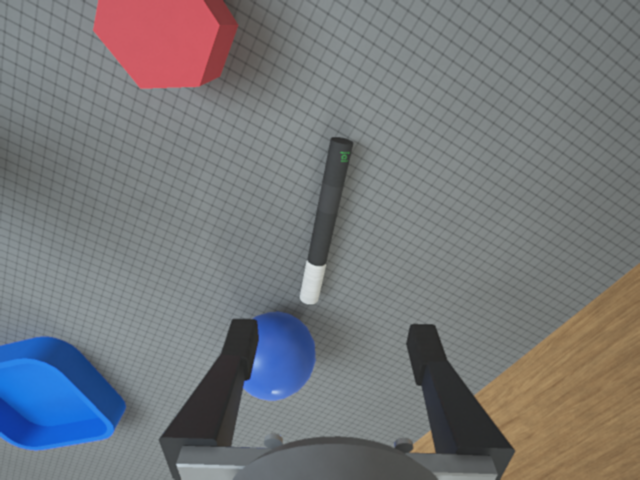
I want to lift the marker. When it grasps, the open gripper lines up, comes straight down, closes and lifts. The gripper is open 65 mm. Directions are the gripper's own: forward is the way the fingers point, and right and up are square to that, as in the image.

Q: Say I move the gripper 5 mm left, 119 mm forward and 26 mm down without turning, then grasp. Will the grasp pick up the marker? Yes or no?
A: No
